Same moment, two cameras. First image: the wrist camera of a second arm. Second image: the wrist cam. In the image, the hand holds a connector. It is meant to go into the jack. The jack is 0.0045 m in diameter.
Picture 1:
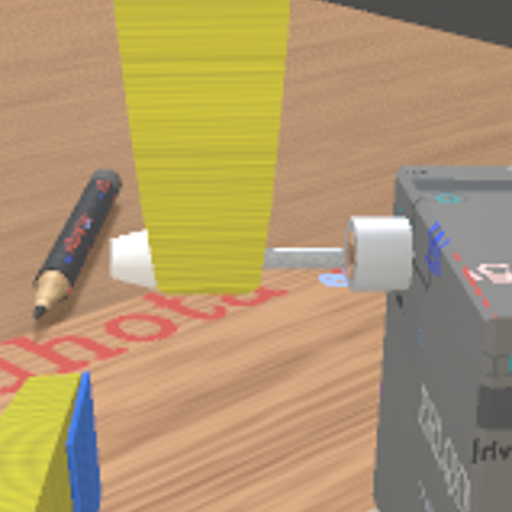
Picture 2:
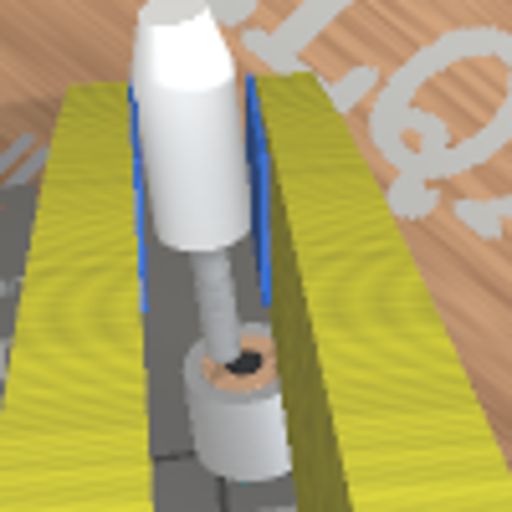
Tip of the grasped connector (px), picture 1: (345, 257)
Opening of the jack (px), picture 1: (350, 254)
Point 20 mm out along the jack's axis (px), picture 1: (247, 254)
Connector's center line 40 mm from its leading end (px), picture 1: (133, 258)
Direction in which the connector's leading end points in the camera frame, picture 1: [0.98, 0.01, 0.19]
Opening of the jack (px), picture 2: (244, 362)
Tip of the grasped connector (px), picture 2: (224, 355)
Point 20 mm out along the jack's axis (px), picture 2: (222, 213)
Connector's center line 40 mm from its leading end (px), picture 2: (177, 44)
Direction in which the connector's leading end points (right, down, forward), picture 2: [0.13, 0.91, 0.40]
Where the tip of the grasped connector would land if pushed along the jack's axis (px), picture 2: (226, 366)
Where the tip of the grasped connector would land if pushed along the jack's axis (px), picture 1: (352, 257)
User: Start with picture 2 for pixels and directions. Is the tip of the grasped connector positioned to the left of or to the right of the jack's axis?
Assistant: Left
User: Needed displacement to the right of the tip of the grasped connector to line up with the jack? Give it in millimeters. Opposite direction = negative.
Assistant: +2
